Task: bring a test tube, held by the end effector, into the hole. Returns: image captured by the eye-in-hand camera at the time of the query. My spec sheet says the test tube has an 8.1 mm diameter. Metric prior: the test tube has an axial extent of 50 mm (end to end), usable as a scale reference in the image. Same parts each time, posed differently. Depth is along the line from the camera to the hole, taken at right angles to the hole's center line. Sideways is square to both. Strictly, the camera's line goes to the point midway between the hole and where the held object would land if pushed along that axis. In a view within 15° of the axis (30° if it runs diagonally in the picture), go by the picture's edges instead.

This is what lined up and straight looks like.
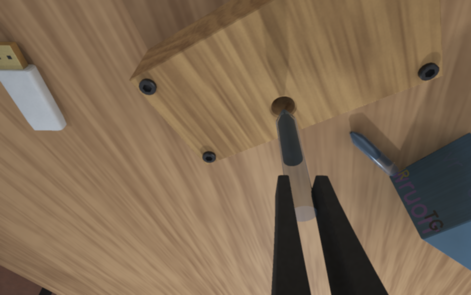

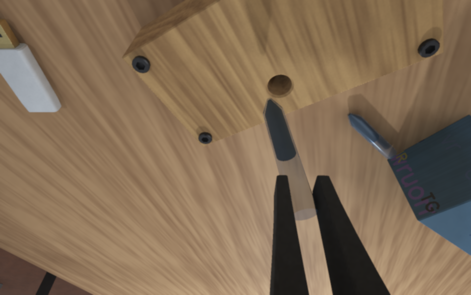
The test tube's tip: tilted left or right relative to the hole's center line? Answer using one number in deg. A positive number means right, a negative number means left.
-7
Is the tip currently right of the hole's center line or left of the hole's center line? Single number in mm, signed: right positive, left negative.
-5.0
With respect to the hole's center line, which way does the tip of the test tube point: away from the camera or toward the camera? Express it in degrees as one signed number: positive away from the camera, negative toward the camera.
-8
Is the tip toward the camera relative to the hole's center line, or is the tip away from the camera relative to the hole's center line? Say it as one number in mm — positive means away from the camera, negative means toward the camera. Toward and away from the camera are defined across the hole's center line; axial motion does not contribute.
0.3
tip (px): (269, 99)
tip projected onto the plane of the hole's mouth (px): (268, 89)
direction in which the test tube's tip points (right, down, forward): [-0.14, -0.77, 0.62]

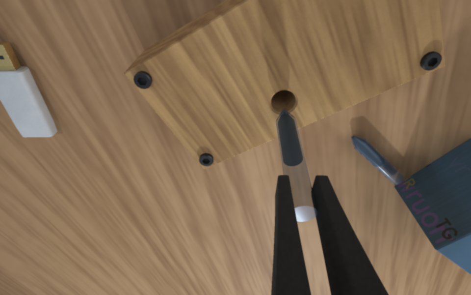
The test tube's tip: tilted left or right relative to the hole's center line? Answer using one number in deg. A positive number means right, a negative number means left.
3
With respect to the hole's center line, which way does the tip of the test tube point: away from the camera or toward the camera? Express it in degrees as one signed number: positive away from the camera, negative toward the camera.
-6
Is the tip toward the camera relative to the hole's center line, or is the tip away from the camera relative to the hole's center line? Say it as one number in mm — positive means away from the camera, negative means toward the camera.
4.0
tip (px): (283, 111)
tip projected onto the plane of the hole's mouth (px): (283, 110)
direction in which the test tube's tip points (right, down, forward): [0.01, -0.67, 0.74]

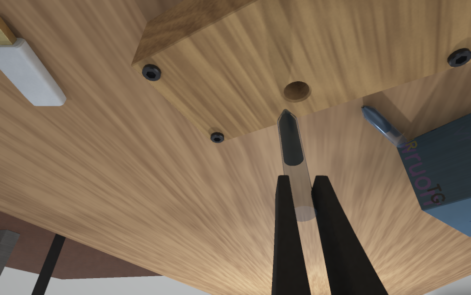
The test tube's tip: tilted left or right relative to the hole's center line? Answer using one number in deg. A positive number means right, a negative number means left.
-2
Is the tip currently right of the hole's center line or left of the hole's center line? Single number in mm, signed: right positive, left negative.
-5.5
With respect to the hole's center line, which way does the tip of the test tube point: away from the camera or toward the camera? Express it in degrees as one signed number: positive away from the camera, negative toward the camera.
11
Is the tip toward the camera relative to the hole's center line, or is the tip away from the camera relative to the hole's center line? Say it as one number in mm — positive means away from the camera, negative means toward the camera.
6.9
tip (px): (285, 110)
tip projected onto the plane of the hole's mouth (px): (284, 106)
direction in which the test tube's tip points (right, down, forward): [0.02, -0.68, 0.73]

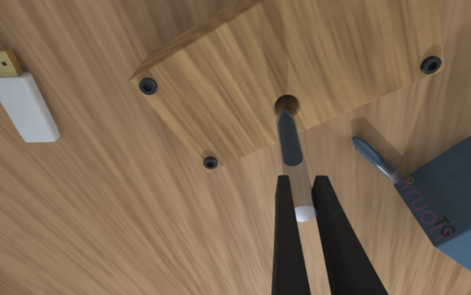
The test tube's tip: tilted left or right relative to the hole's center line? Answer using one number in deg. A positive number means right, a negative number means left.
4
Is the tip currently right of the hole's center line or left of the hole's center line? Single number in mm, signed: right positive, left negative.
-1.8
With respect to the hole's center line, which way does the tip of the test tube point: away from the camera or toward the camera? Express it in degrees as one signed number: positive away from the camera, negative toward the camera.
-5
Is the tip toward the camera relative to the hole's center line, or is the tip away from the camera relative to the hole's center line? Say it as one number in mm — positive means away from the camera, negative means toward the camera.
1.3
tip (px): (283, 111)
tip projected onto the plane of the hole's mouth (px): (283, 110)
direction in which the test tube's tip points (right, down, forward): [0.01, -0.67, 0.74]

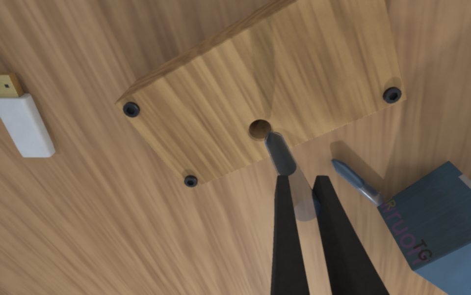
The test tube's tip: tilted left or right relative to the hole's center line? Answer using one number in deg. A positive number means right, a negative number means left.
-7
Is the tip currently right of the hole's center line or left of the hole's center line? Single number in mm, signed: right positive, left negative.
4.2
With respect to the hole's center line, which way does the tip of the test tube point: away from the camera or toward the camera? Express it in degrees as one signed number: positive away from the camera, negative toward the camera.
4
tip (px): (270, 132)
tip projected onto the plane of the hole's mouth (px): (269, 129)
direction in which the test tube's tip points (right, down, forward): [-0.11, -0.46, 0.88]

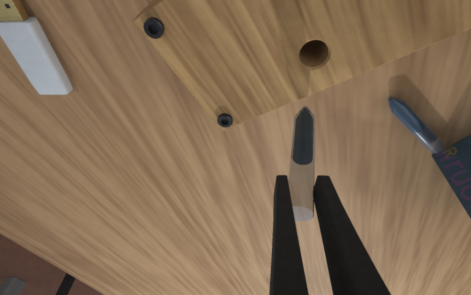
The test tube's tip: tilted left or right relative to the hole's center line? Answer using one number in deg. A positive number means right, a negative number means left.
8
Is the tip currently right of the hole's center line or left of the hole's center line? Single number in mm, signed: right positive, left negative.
-7.4
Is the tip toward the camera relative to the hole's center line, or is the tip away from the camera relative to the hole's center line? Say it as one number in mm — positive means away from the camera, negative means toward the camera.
21.8
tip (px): (305, 108)
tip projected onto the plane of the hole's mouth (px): (305, 107)
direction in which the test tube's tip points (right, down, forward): [0.20, -0.70, 0.69]

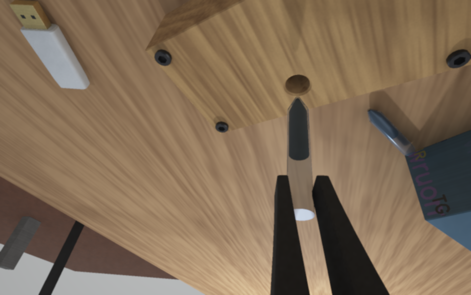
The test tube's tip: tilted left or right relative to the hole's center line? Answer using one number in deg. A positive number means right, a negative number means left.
0
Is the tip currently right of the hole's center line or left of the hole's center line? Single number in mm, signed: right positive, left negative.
-0.1
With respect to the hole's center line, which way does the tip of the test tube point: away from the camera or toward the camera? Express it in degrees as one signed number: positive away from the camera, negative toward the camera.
0
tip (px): (297, 98)
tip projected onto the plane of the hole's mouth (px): (297, 85)
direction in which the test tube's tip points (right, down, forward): [0.12, -0.78, 0.61]
